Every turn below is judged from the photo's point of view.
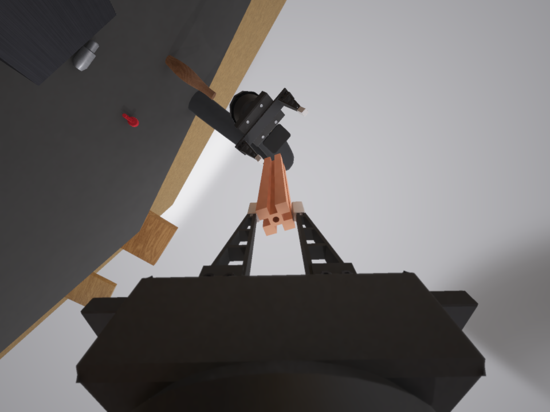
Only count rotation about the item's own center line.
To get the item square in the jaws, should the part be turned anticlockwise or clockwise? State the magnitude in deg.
clockwise, 17 degrees
